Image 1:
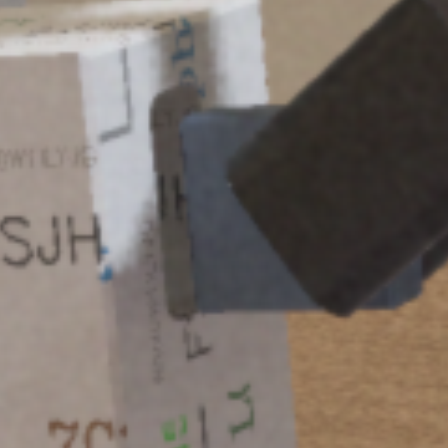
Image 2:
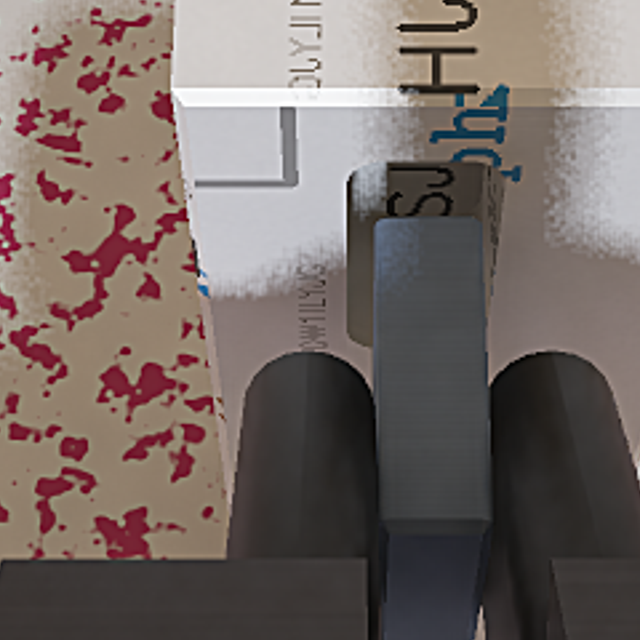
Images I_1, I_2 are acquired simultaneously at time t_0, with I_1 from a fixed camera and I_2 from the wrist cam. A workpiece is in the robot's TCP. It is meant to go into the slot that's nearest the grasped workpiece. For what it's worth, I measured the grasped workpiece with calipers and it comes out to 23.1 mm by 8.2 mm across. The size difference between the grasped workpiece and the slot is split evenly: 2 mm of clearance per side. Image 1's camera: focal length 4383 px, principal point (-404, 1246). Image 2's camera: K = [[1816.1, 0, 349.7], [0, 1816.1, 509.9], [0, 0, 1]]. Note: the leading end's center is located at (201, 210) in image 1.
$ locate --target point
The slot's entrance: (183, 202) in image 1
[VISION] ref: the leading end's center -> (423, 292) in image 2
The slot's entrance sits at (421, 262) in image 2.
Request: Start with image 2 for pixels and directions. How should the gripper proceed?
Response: It's lined up and straight, so slide it straight in.
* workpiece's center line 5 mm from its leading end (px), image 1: (237, 209)
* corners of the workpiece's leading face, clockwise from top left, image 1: (178, 124), (206, 114), (222, 294), (195, 306)
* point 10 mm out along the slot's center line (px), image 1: (257, 200)
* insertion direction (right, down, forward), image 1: [-0.79, -0.12, 0.60]
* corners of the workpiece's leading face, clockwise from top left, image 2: (385, 215), (471, 215), (456, 360), (381, 360)
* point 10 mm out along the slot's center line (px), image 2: (423, 368)
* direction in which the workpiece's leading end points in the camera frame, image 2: [0.00, -0.90, 0.44]
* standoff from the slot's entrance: 2.2 mm
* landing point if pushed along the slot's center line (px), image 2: (423, 270)
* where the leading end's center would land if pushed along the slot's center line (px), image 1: (185, 211)
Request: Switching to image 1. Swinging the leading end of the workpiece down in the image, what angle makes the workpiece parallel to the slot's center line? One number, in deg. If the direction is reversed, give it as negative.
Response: -0.1
